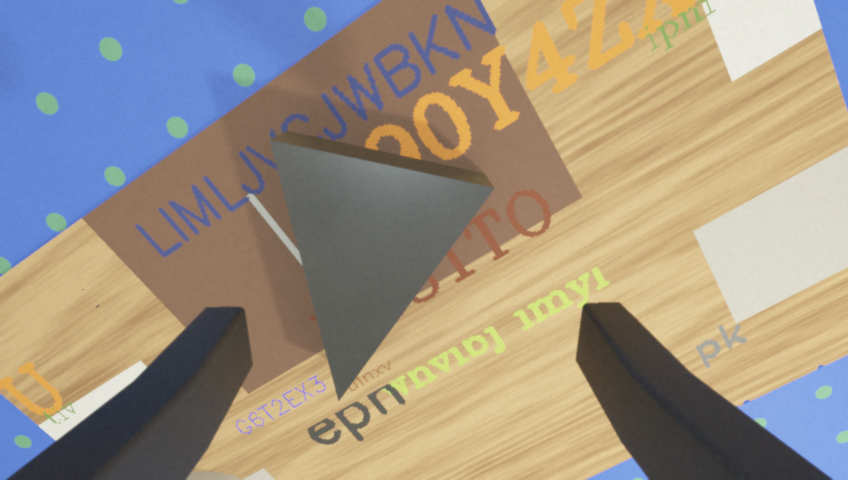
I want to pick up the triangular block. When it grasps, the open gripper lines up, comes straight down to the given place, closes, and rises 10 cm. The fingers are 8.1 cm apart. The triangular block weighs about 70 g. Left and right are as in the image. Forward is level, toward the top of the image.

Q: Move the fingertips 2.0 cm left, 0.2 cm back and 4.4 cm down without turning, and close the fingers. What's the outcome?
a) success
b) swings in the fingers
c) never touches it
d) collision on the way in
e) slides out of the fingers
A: c

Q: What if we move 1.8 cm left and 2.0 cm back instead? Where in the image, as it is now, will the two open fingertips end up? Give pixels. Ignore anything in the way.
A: (188, 405) and (501, 400)

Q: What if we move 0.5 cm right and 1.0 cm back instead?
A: (275, 370) and (594, 366)
